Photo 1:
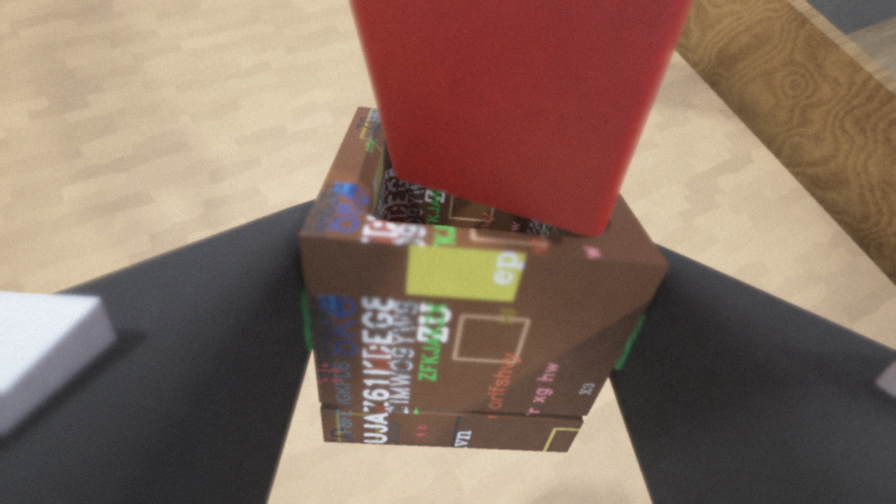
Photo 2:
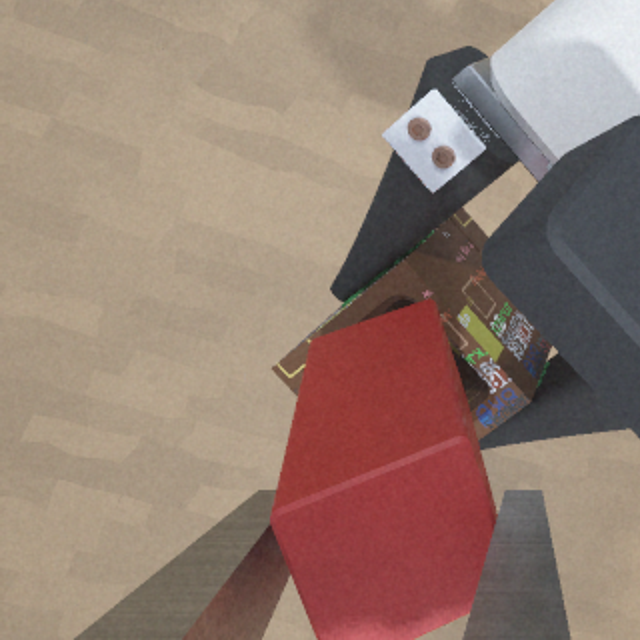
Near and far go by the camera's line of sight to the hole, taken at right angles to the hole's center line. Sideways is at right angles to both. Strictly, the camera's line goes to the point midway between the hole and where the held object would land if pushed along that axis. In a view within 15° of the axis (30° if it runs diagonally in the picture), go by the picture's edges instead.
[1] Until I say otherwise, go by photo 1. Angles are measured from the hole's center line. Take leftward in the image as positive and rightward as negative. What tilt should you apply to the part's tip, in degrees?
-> 7°
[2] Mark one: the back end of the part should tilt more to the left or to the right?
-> right
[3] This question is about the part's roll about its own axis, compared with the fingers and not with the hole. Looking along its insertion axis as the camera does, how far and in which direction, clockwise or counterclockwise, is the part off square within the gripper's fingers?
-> It's 15° counterclockwise off square in the fingers.
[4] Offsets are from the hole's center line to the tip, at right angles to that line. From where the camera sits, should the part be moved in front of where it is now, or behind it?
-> behind
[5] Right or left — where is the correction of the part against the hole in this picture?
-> Left
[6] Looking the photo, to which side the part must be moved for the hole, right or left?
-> Left
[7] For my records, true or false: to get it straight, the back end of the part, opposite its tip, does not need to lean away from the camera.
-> False
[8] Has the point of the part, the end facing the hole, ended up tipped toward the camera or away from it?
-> Away from it
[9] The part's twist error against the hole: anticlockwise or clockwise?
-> The twist error is clockwise.
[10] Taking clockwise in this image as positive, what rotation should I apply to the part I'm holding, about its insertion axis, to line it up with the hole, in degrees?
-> -25°
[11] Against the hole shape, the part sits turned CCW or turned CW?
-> CW
